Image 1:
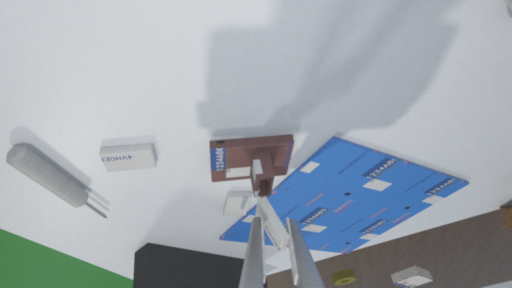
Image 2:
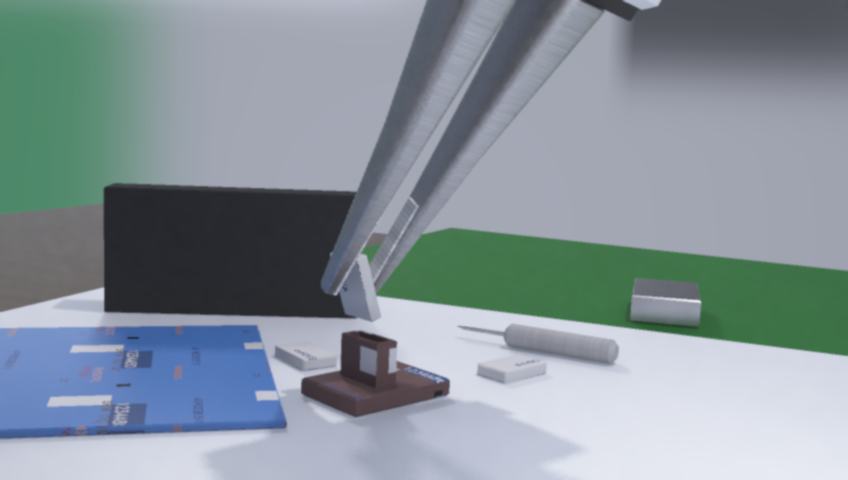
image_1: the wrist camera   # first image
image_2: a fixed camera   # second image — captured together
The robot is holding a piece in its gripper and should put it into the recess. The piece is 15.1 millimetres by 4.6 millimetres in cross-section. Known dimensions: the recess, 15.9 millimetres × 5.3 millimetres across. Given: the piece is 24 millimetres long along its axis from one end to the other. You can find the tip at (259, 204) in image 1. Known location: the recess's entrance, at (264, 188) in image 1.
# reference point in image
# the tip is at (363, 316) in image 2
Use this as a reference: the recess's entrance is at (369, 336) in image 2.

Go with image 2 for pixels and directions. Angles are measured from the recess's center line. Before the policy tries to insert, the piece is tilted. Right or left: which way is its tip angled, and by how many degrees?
Right, 15 degrees
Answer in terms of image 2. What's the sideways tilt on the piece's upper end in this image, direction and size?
Left, 15°
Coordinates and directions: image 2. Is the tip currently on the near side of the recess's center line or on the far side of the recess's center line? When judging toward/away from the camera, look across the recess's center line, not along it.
Far side
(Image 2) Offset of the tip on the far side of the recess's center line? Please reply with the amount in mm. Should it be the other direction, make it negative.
6.7
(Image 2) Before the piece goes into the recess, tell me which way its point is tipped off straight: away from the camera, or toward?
Away
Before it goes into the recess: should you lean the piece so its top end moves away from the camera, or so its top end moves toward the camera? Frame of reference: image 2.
away
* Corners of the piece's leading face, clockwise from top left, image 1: (257, 198), (264, 195), (262, 209), (255, 212)
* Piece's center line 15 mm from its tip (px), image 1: (274, 228)
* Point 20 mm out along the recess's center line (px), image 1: (271, 224)
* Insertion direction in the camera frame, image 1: [-0.15, -0.78, 0.61]
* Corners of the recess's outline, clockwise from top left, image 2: (348, 332), (360, 330), (389, 340), (377, 342)
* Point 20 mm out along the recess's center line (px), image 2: (371, 279)
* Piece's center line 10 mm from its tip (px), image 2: (357, 291)
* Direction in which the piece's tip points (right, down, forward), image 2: [0.20, 0.91, 0.36]
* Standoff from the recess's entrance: 5.5 mm
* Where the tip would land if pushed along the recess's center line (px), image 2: (362, 331)
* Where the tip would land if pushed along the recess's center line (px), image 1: (258, 195)
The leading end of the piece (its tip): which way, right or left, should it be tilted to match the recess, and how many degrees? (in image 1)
Right, 19°
